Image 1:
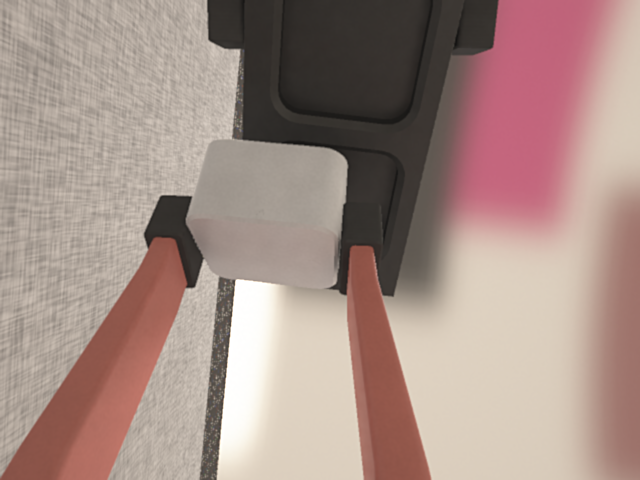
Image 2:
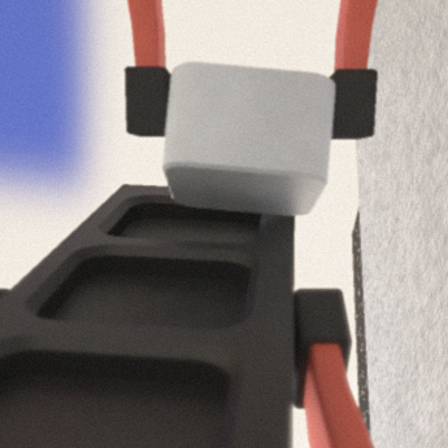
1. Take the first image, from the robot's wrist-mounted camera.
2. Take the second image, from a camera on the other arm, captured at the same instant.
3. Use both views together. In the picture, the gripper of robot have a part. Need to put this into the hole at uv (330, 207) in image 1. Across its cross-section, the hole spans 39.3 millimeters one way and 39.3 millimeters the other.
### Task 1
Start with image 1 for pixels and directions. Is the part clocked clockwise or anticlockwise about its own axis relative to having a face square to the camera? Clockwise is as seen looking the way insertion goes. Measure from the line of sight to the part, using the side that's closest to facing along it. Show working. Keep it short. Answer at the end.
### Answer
Across its leading end, its midline runs from x=219, y=177 to x=343, y=189
Square to the camera, that would run from x=218, y=170 to x=341, y=195
So it's rolled about 11° anticlockwise
Answer: anticlockwise
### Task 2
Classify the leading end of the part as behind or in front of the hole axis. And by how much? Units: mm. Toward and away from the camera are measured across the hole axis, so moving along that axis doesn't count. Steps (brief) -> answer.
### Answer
Image 1: leading end at x=281, y=183, hole at x=330, y=207
Image 2: leading end at x=243, y=193, hole at x=188, y=216
Let g be the gap along the axis, d the offset away from image 1's camera, and s the offset to the right in image 1
s ≈ -16.5 mm
In image 1 it looks -6.0 mm out along the axis: 0.49 g + 0.87 d + 0.09 s = -6.0
In image 2 it looks 5.6 mm out along the axis: 0.96 g + 0.27 d + 0.06 s = 5.6
Solving: g = 9.9 mm, d = -10.8 mm
Answer: in front, 10.8 mm
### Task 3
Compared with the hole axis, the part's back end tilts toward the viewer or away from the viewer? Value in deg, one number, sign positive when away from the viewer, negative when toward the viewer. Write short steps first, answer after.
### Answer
Leading end at x=281, y=183
20 mm back along its center line: x=269, y=242
If it were straight, that would be at x=271, y=217
The difference has a component of 30.8 px away from the viewer
At about 3.13 px/mm, that's 30.8 / 3.13 = 9.8 mm
Its back end leans asin(9.8 / 20) = 29° that way, so its leading end points toward the viewer
Answer: 29
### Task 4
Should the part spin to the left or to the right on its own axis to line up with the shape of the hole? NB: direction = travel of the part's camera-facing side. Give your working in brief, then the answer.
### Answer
Across its leading end, its midline runs from x=219, y=177 to x=343, y=189
Matched to the hole, that would run from x=219, y=174 to x=343, y=191
So it's rolled about 4° to the left
Answer: right
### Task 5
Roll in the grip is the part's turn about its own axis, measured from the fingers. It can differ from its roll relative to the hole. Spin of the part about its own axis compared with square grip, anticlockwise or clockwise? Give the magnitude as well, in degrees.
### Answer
anticlockwise, 1°
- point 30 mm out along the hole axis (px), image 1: x=326, y=260
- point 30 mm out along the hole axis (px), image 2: x=188, y=103
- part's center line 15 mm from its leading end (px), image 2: x=248, y=136
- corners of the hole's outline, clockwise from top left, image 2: x=134, y=195, x=263, y=201, x=255, y=241, x=98, y=233
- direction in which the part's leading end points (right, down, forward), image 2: [-0.09, 0.99, -0.09]
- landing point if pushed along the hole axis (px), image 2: x=242, y=231
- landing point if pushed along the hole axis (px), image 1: x=285, y=169
